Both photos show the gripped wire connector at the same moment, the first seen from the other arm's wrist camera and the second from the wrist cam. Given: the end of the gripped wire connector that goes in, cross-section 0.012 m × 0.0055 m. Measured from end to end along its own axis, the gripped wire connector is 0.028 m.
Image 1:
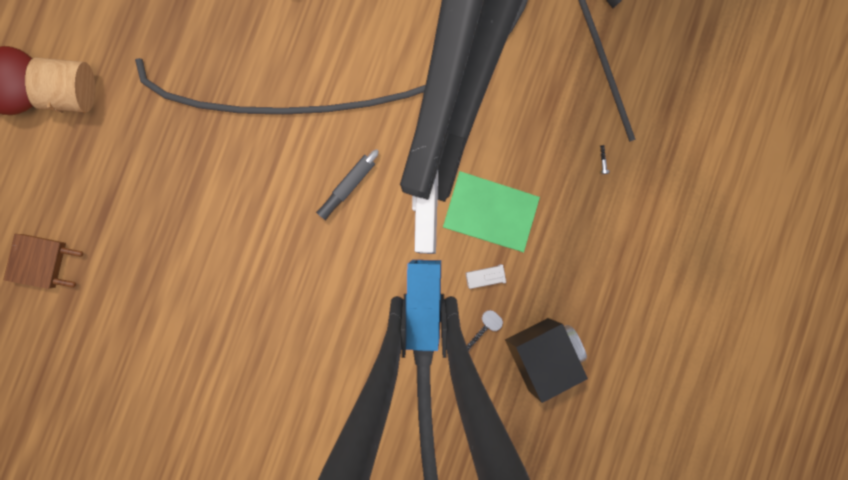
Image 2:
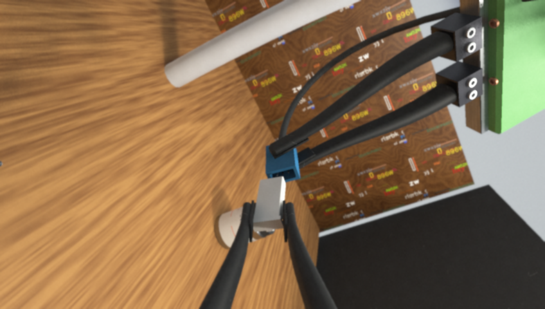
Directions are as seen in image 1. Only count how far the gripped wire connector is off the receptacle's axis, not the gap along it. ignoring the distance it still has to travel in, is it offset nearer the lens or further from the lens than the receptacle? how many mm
further from the lens, 5.5 mm
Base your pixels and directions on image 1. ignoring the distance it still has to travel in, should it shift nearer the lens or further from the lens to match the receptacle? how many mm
nearer the lens, 5.5 mm
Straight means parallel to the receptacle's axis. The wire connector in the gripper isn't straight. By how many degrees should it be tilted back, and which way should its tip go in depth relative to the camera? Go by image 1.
6°, tip away from the camera
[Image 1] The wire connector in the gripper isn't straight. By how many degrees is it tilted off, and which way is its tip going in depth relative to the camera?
6°, tip toward the camera
